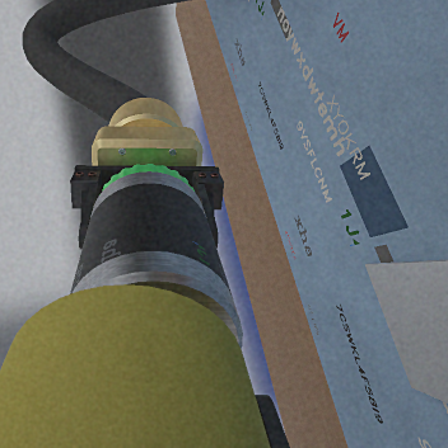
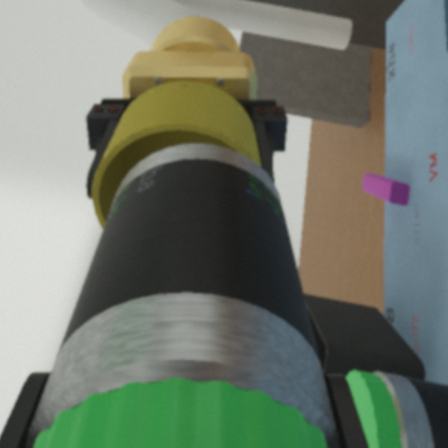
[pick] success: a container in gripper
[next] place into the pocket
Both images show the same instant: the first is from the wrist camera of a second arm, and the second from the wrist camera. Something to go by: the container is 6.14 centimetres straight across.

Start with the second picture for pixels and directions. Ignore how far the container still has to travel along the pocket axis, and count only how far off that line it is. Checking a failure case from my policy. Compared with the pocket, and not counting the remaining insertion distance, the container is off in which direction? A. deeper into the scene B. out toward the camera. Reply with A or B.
B
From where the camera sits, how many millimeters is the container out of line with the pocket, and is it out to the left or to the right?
7.5 mm, to the right
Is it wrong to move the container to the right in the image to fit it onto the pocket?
Yes
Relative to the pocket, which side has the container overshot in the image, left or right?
Right
